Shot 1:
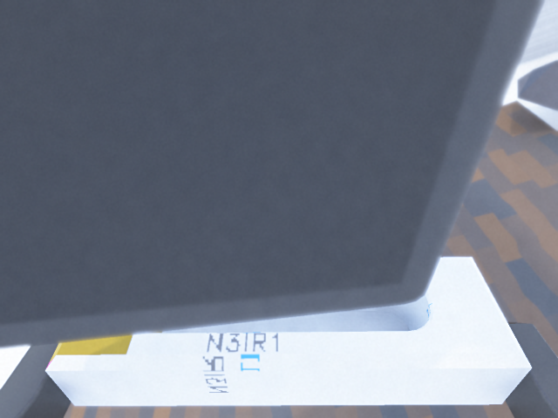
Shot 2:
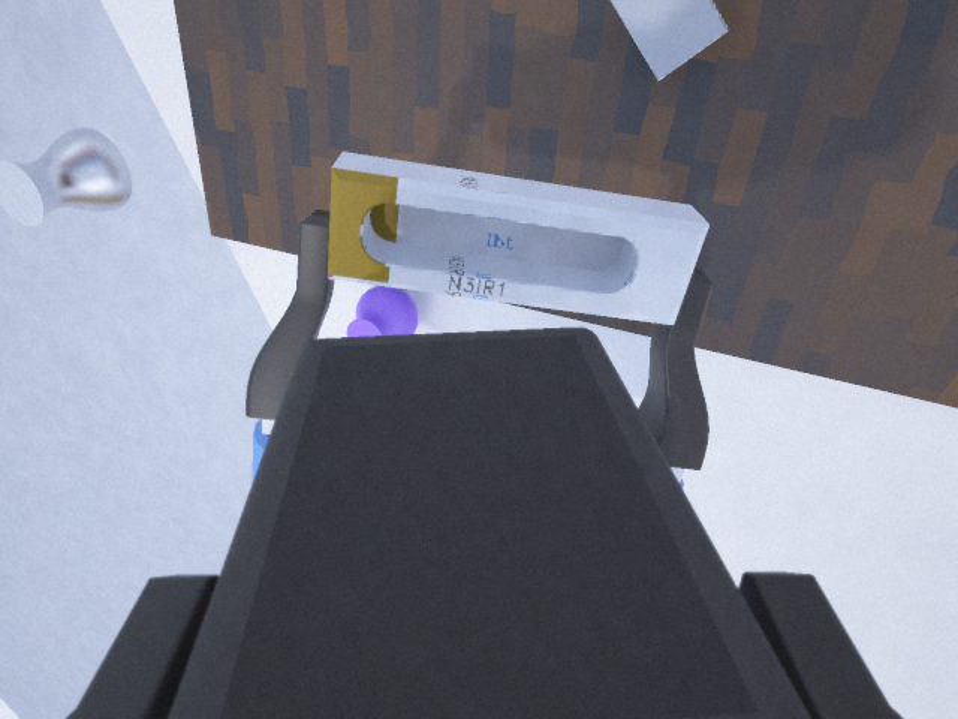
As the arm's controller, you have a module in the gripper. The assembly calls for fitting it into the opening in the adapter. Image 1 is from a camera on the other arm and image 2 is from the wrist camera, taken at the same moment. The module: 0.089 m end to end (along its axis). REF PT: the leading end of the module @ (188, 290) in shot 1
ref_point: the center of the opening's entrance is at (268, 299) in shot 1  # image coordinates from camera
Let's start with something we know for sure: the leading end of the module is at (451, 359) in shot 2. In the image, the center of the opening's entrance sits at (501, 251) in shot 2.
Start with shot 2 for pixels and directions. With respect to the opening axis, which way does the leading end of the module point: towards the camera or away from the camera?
Away
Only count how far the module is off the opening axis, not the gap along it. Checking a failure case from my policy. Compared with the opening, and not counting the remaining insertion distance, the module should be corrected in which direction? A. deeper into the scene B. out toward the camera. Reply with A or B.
B
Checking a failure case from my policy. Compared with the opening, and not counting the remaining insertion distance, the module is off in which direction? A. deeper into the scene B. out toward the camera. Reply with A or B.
A
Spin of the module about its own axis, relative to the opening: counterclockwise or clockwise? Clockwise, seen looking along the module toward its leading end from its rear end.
Counterclockwise
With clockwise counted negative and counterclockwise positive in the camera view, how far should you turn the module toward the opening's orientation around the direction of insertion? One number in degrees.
-9°
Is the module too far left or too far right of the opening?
left
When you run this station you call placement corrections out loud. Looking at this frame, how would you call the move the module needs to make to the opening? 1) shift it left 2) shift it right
2
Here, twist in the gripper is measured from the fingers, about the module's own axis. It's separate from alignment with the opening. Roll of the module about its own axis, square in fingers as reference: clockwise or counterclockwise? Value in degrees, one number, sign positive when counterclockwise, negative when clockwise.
0
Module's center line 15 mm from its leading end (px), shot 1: (172, 191)
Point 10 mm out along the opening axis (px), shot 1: (266, 265)
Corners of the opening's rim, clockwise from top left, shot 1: (122, 273), (417, 270), (439, 329), (97, 332)
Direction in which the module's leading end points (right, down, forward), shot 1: [-0.03, 0.80, 0.59]
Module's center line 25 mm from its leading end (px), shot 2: (457, 426)
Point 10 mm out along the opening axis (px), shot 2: (503, 268)
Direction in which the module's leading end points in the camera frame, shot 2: [-0.08, -0.48, 0.87]
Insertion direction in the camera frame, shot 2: [-0.01, -0.52, 0.85]
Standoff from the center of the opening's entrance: 23.5 mm
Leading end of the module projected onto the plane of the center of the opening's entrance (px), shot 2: (452, 308)
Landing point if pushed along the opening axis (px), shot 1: (212, 379)
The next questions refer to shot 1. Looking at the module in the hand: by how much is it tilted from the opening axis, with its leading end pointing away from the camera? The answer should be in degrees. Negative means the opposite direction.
-3
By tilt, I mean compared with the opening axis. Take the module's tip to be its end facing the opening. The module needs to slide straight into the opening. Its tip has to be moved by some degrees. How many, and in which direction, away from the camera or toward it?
3 degrees, away from the camera.
